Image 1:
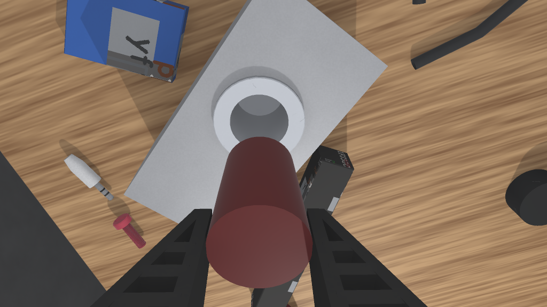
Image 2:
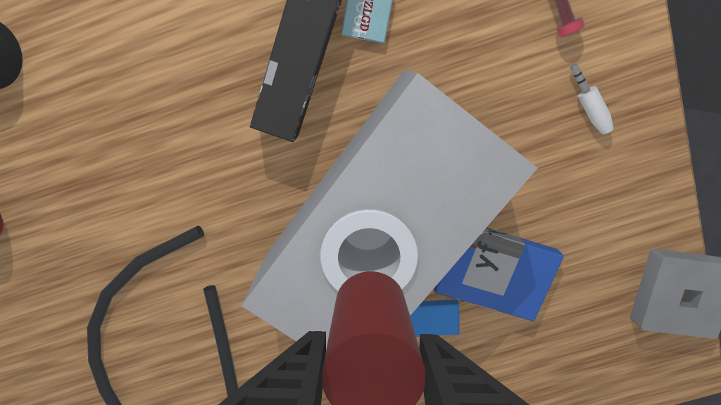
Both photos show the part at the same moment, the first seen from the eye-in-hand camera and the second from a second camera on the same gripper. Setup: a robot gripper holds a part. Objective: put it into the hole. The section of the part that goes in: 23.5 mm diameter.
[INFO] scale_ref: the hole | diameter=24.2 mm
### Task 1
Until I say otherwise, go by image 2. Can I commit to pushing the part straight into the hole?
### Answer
Yes. It's lined up and straight, so push it straight in.

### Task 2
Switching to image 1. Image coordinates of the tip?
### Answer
(259, 167)

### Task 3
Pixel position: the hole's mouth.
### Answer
(259, 122)

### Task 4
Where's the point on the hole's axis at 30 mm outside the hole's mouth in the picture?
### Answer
(259, 155)

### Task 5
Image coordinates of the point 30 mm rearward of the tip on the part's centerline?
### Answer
(259, 224)

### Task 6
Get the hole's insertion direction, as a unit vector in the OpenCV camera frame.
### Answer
[-0.03, -0.45, 0.89]

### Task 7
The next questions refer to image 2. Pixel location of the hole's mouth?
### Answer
(369, 257)

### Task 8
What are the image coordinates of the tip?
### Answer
(370, 303)

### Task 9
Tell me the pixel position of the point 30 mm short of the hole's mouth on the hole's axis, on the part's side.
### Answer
(370, 292)

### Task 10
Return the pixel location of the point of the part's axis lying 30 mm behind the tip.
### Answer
(372, 357)

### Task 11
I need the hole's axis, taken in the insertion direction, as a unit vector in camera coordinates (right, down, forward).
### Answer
[0.00, -0.27, 0.96]

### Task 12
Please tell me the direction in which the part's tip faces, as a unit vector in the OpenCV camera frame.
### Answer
[0.00, -0.27, 0.96]

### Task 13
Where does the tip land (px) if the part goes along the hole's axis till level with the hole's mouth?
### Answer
(368, 257)

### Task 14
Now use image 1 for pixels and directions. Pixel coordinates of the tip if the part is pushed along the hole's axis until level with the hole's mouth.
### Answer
(259, 122)
